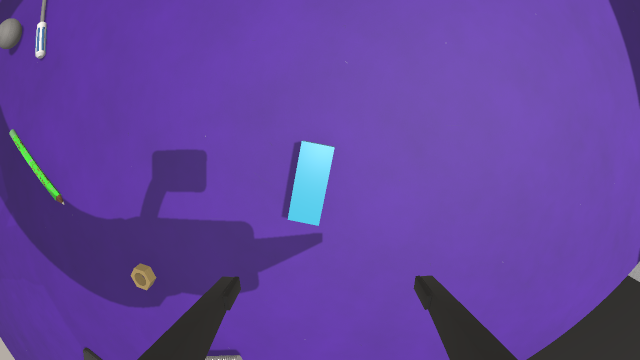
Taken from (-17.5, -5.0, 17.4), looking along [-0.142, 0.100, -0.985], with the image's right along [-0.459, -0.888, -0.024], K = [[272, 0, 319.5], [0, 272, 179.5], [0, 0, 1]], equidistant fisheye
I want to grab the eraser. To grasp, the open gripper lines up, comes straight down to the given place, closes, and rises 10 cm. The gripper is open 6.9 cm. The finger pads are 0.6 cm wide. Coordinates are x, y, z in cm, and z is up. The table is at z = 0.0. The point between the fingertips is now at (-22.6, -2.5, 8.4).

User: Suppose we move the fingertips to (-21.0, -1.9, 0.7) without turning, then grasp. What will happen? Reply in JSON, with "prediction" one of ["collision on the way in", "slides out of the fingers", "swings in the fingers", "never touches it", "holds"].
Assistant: {"prediction": "holds"}

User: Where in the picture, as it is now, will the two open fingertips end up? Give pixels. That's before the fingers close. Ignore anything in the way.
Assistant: (255, 204) and (361, 204)

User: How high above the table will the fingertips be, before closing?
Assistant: 0.7 cm
